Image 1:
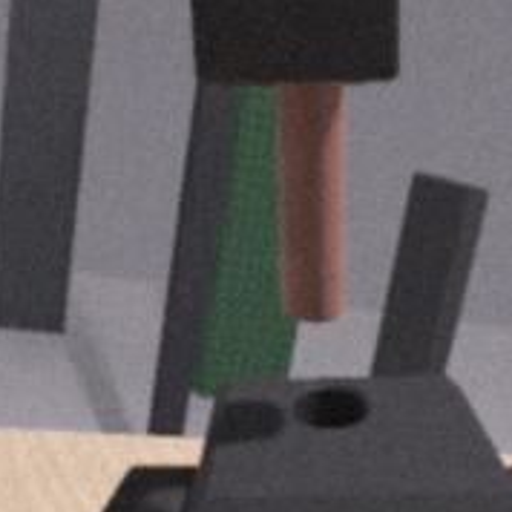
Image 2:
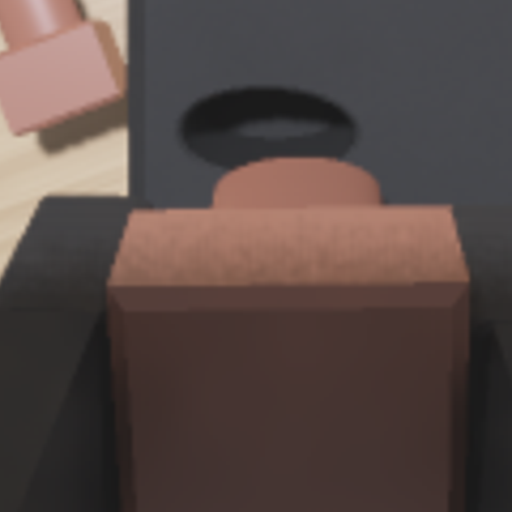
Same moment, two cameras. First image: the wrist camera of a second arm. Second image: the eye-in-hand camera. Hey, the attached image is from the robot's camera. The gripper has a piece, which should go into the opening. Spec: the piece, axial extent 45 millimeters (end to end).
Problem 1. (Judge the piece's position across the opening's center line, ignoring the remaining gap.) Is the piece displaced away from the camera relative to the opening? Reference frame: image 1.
No
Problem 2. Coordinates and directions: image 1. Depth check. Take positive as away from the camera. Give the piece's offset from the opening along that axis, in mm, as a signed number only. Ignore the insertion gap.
-3
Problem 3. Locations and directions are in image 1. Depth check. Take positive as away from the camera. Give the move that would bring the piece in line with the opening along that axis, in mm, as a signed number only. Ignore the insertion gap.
+3
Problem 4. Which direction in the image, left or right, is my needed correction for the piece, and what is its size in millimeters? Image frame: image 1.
Right, 2 mm
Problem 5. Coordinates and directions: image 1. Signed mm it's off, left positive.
2 mm
